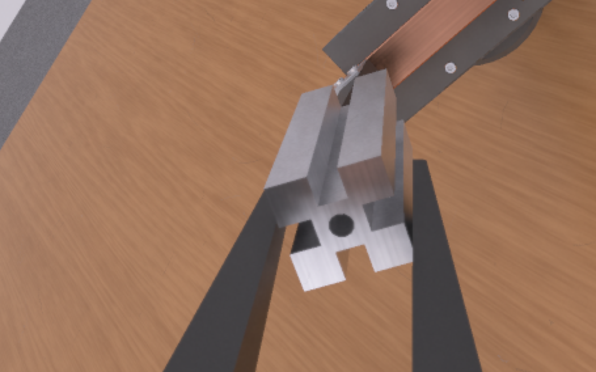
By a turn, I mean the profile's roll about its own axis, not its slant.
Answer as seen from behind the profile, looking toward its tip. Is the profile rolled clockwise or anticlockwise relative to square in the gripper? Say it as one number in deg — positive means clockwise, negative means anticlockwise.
-17
